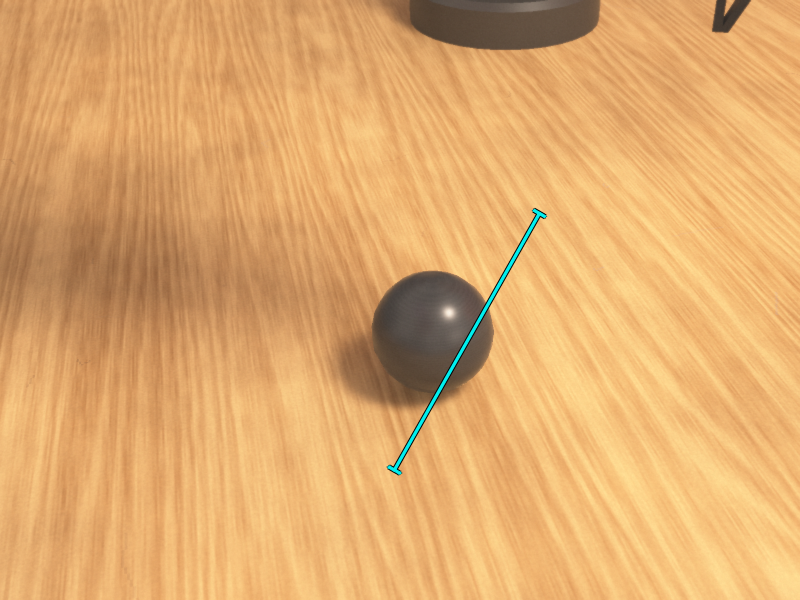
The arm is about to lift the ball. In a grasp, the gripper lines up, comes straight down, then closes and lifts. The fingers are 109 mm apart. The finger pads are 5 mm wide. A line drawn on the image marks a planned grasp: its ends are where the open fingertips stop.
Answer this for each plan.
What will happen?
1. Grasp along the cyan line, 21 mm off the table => It slips out as the fingers close.
